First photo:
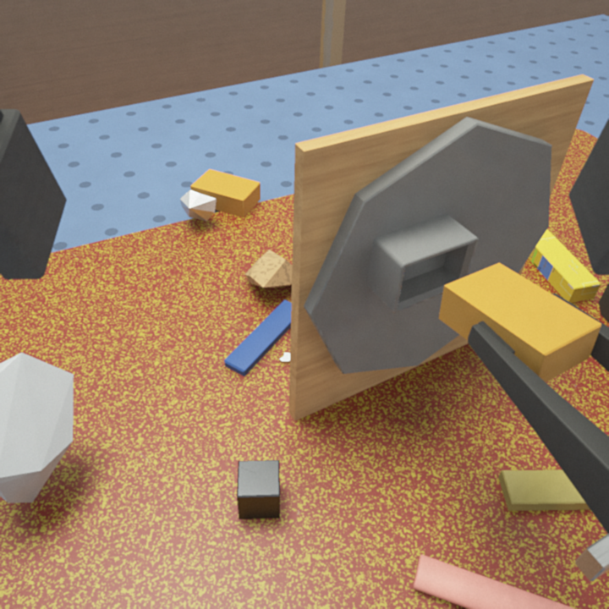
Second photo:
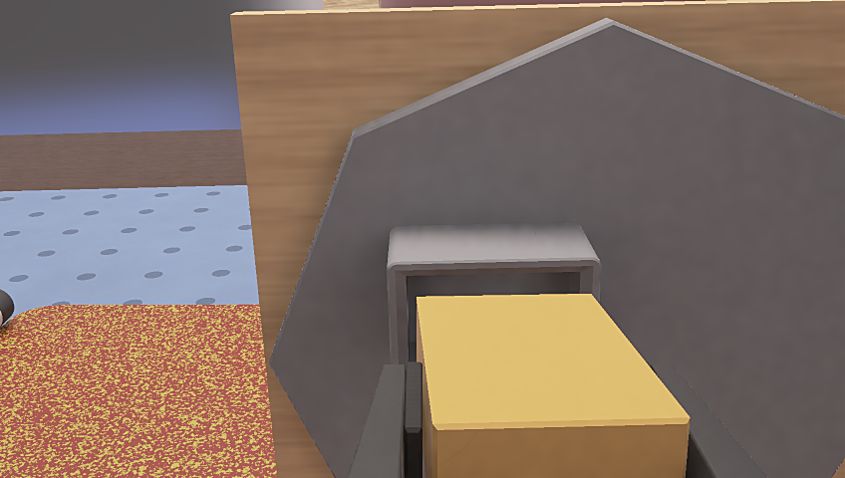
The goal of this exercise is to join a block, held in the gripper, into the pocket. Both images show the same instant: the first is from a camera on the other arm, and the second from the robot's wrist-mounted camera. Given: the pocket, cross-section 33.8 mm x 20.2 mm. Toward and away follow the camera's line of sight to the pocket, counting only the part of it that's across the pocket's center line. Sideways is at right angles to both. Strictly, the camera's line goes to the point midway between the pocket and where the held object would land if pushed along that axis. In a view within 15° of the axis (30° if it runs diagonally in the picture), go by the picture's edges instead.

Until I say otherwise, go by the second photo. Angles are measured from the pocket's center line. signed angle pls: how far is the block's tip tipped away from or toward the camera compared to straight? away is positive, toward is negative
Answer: +6°
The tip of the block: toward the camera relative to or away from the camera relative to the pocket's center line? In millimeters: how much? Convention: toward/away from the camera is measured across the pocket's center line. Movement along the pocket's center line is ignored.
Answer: toward, 7 mm
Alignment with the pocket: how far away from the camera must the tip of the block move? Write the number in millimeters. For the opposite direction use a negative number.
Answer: +7
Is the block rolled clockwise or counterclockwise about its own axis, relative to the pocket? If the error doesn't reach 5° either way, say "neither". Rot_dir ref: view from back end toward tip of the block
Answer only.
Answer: neither
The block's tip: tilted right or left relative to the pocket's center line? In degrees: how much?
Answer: left, 4°
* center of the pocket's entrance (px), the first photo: (436, 276)
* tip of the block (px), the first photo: (468, 289)
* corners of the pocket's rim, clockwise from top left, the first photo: (408, 269), (471, 246), (461, 282), (401, 305)
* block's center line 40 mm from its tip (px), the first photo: (550, 344)
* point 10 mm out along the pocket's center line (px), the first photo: (451, 289)
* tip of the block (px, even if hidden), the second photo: (502, 338)
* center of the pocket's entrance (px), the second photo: (493, 325)
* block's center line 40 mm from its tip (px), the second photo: (547, 453)
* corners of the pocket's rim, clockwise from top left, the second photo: (405, 279), (582, 275), (577, 368), (408, 372)
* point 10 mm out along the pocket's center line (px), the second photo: (498, 349)
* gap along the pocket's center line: 18 mm
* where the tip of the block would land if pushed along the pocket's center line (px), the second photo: (493, 294)
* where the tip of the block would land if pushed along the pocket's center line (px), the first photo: (439, 264)
